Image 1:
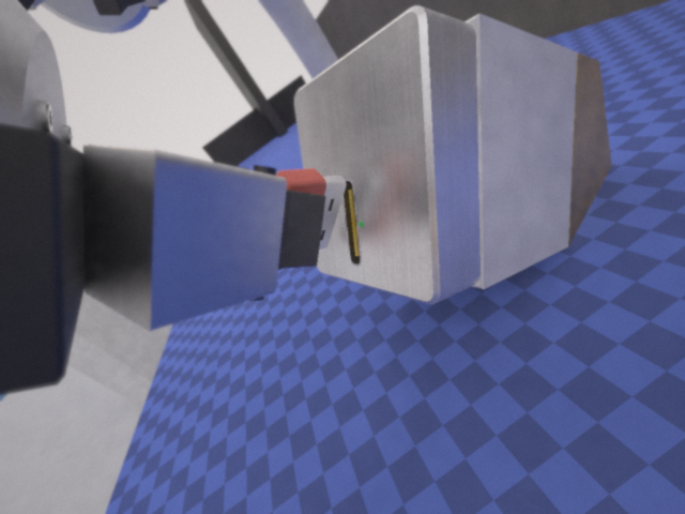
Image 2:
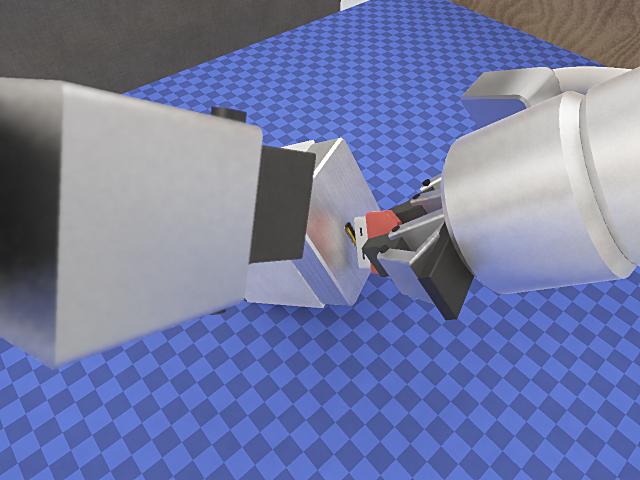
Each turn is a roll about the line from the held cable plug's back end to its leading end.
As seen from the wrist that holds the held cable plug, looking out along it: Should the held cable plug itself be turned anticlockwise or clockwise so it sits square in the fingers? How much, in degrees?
anticlockwise, 30 degrees
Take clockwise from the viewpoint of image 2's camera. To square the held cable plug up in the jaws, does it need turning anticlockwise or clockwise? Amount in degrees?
anticlockwise, 30 degrees
